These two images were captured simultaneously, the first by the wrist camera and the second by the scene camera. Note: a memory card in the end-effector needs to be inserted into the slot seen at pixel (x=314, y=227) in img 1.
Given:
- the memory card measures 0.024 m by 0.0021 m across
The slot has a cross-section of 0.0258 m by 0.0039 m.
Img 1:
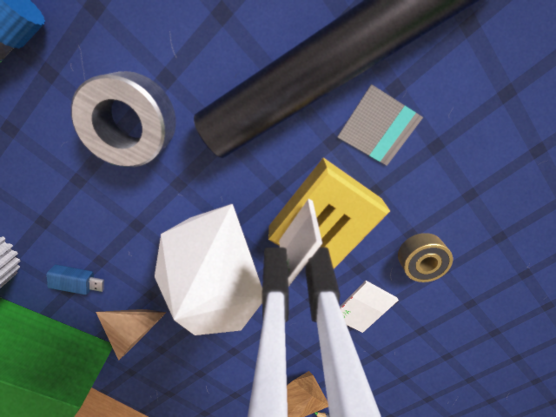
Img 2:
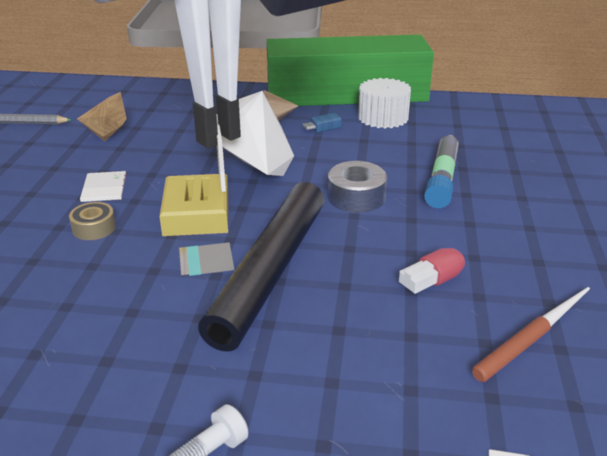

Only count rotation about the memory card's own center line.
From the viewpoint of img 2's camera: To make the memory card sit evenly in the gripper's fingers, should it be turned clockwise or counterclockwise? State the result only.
counterclockwise

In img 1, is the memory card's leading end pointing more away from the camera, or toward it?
away

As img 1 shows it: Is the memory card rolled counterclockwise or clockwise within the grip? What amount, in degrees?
clockwise, 30 degrees

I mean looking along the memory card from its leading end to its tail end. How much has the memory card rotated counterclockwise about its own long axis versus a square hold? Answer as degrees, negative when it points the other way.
30

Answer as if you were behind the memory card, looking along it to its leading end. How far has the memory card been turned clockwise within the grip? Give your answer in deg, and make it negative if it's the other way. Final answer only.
30
